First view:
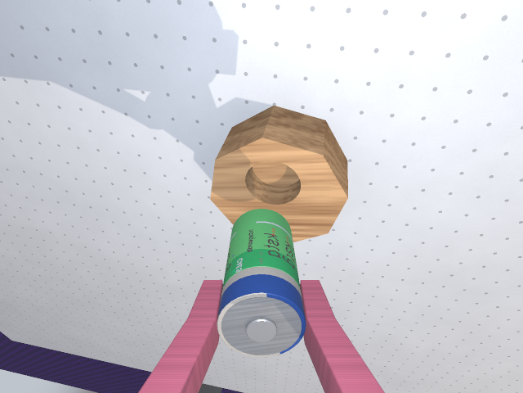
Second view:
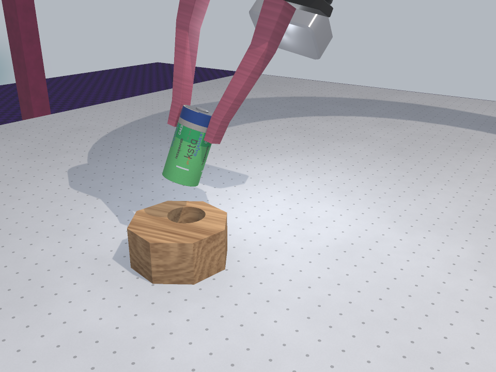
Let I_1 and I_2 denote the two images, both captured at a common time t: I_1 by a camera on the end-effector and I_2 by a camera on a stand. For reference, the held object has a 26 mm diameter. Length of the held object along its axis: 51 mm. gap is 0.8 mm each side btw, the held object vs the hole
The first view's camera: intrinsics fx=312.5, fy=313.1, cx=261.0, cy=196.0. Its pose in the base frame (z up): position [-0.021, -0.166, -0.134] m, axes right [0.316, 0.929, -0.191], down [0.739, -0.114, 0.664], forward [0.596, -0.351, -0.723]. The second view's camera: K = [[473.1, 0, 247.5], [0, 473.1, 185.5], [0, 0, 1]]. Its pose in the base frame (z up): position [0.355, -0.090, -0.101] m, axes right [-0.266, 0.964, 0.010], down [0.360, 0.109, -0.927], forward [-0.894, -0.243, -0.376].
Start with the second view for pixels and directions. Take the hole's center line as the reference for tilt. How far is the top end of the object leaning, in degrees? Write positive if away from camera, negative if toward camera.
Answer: +6°

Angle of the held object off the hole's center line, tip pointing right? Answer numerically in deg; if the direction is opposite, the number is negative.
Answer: -19

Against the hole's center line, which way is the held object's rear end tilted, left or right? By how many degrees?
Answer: 19° right

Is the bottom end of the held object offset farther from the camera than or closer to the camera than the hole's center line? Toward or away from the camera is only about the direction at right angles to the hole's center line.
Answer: closer

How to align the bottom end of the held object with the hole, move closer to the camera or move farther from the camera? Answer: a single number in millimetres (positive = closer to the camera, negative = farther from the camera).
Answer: -3.5
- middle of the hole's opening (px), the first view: (272, 184)
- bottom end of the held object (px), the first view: (261, 234)
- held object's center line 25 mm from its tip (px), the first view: (261, 272)
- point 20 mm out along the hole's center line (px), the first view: (265, 212)
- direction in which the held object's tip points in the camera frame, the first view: [0.00, -0.43, 0.90]
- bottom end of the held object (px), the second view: (180, 179)
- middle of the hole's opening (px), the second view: (186, 214)
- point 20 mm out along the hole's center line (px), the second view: (185, 189)
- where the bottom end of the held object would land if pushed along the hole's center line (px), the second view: (181, 217)
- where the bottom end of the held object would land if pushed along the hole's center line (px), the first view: (272, 191)

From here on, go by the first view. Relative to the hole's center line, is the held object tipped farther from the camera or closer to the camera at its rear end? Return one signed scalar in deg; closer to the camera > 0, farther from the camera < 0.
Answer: +19
